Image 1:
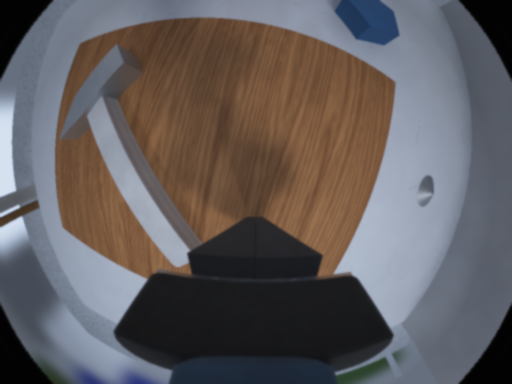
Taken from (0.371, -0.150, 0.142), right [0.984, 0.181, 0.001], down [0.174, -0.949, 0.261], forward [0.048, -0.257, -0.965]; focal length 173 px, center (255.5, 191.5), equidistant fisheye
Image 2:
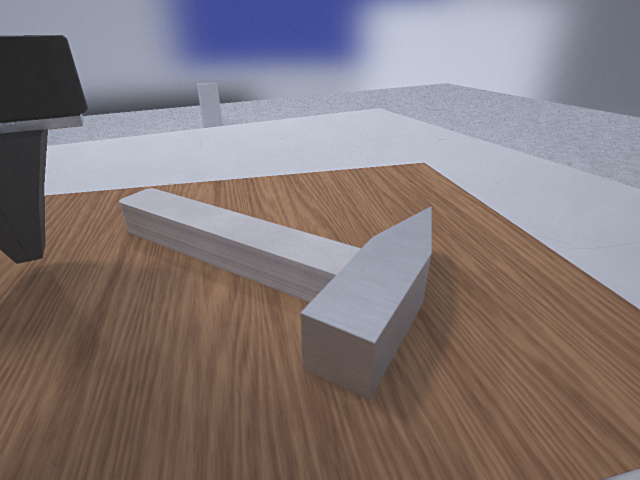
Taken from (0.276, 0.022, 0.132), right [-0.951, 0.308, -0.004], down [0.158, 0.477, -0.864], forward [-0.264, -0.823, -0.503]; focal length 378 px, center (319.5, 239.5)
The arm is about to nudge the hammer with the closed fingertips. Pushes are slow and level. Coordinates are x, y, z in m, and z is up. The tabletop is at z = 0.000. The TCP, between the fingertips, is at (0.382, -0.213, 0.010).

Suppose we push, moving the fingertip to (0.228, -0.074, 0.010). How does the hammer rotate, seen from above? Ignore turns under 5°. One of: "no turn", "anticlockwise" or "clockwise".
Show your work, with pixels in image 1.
The push goes from (254, 225) to (127, 59).
In image 1, it goes mostly up.
The center of mass is at (100, 99).
The push's line passes right of the center of mass.
Pushing up, right of the center of mass, turns it counterclockwise.
Answer: anticlockwise

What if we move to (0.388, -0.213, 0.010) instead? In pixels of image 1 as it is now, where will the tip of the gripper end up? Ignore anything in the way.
(262, 226)
